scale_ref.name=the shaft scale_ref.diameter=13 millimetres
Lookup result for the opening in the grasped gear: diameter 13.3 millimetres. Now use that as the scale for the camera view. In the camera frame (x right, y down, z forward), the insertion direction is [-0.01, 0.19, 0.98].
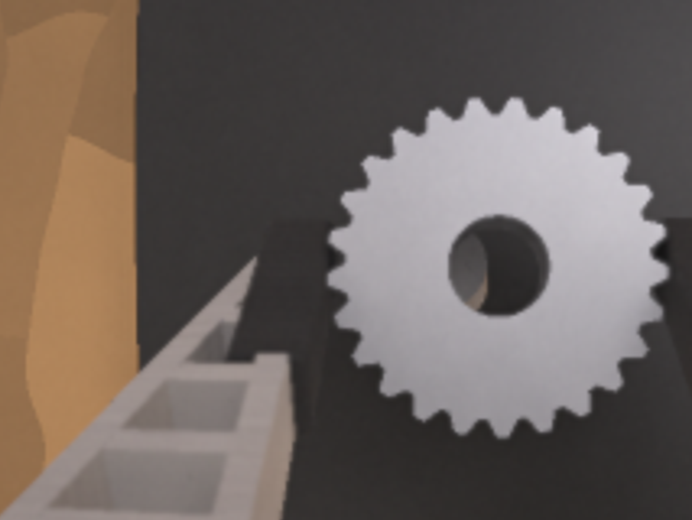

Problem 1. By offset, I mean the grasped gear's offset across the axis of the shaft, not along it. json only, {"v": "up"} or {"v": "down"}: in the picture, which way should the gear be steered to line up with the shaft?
{"v": "up"}

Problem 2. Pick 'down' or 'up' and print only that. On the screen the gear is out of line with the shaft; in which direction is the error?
down

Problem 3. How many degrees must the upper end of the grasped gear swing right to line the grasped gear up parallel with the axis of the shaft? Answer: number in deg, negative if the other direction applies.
-2

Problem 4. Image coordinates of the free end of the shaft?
(442, 264)

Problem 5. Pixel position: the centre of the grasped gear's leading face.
(493, 274)

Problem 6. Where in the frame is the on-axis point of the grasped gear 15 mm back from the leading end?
(498, 267)

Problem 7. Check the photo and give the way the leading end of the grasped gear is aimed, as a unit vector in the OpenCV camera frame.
[-0.04, 0.16, 0.99]

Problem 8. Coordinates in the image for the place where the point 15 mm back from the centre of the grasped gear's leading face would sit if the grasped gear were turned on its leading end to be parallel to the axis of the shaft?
(493, 263)
